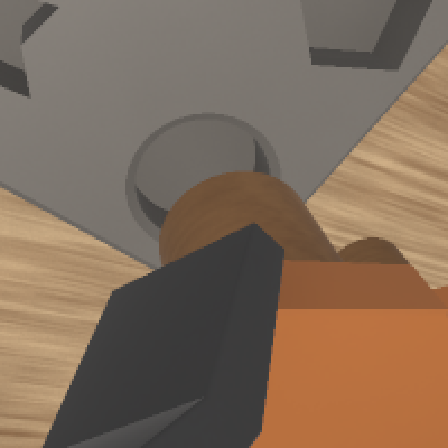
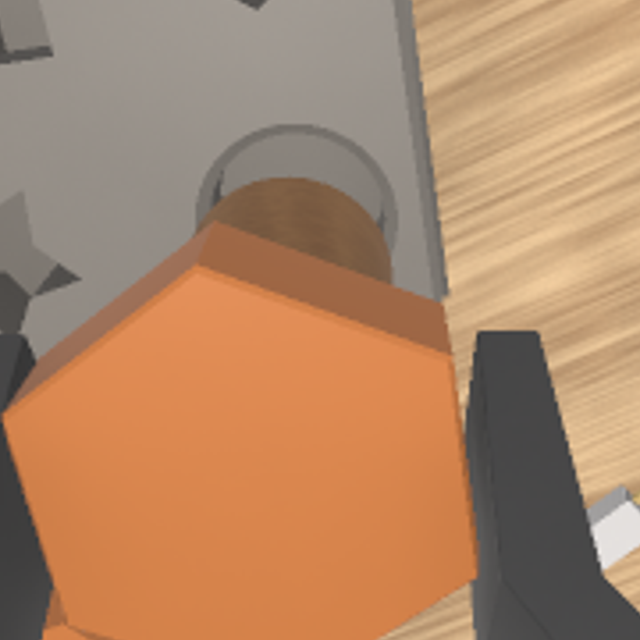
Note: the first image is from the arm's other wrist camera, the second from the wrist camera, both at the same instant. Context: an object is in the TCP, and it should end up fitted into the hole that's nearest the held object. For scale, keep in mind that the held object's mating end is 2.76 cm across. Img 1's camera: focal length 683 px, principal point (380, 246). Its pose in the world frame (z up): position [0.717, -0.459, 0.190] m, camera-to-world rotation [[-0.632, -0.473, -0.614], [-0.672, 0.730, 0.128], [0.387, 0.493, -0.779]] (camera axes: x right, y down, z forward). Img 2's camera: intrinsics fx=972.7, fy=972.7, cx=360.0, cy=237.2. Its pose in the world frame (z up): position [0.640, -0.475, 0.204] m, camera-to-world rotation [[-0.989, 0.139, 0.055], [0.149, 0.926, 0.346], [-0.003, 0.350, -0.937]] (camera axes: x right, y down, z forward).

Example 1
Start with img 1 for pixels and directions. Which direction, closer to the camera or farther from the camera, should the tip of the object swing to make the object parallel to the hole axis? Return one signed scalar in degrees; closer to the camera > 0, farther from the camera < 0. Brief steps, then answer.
Tip at (235, 235)
50 mm back along its center line: (323, 425)
If it were straight, that would be at (323, 425)
The difference has a component of 0.0 px closer to the camera
At about 5.29 px/mm, that's 0.0 / 5.29 = 0.0 mm
Its back end leans asin(0.0 / 50) = 0° that way
Answer: 0

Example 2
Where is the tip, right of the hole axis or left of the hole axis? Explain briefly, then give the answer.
Tip at (235, 235), hole at (206, 186)
Gap along the axis ≈ 21.8 mm
Pushed straight in, it lands at (212, 185)
Its miss has a component of 5.4 px right
Scale that way ≈ 4.89 px/mm
Offset = 5.4 / 4.89 = 1.1 mm
Answer: Right
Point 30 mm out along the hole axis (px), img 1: (239, 260)
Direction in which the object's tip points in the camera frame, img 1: [-0.39, -0.49, 0.78]
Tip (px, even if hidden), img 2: (290, 269)
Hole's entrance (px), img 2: (296, 222)
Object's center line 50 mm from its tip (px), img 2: (250, 486)
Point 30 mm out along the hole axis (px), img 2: (281, 301)
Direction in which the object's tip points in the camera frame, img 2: [0.00, -0.35, 0.94]
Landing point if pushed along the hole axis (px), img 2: (300, 216)
